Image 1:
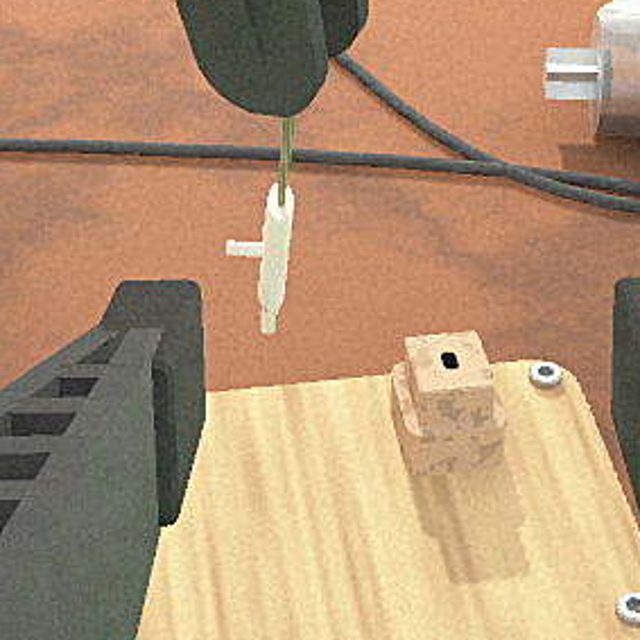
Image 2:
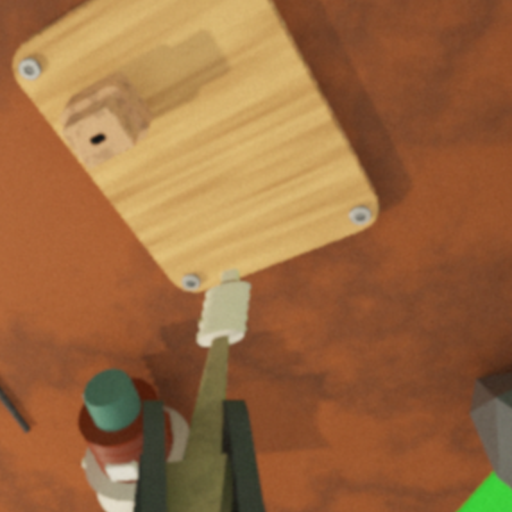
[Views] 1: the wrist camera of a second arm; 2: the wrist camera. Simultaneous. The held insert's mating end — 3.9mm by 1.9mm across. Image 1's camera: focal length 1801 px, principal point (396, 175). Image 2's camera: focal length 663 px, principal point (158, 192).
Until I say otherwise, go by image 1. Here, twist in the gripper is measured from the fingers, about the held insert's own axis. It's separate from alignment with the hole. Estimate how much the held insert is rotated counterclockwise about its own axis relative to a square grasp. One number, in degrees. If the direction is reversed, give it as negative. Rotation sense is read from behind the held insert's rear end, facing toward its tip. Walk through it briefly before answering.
Across its tip, its midline runs from (260, 325) to (274, 326)
Square in the fingers, that would run from (261, 323) to (274, 327)
So it's rolled about 24° counterclockwise
So: 24
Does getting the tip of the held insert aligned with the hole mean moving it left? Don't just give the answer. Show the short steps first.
Tip at (267, 325), hole at (449, 360)
Gap along the axis ≈ 25.6 mm
Pushed straight in, it lands at (270, 466)
Its miss has a component of 176.9 px left
Scale that way ≈ 6.78 px/mm
Offset = 176.9 / 6.78 = 26.1 mm
So: no
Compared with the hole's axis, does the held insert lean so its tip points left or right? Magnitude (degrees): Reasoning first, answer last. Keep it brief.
Tip at (267, 325)
30 mm back along its center line: (287, 135)
If it were straight, that would be at (263, 137)
The difference has a component of 23.7 px right
At about 8.02 px/mm, that's 23.7 / 8.02 = 3.0 mm
Its rear end leans asin(3.0 / 30) = 6° that way, so its tip points left
So: 6 degrees left
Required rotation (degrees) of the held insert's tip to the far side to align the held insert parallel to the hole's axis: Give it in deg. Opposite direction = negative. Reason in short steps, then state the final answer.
If it were straight, the held insert would be seen about 51° from end-on
It's seen about 53° from end-on
Its rear end leans 53 - 51 = 2° to the far side, so its tip points to the near side
So: 2
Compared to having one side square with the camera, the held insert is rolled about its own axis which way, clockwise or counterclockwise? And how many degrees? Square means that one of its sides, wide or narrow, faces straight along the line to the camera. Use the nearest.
Unclear from this view: somewhere between 25 degrees clockwise and 7 degrees counterclockwise. I'd look again from closer, or from another side.
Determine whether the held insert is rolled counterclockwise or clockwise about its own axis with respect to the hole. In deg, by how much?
8 degrees clockwise
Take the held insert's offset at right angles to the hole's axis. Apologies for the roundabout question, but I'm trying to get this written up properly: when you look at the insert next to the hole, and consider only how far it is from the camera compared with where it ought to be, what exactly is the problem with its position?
It's too close to the camera
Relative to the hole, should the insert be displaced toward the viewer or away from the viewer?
Away from the viewer
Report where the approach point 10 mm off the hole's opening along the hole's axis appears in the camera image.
(452, 309)
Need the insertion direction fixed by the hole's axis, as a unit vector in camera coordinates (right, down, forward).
[-0.02, 0.83, 0.56]
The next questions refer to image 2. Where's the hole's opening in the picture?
(98, 139)
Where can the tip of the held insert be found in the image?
(230, 273)
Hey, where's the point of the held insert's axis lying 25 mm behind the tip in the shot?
(217, 357)
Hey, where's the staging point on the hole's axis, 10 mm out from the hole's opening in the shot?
(88, 161)
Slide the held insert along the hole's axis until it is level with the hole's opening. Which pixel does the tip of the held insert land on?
(233, 202)
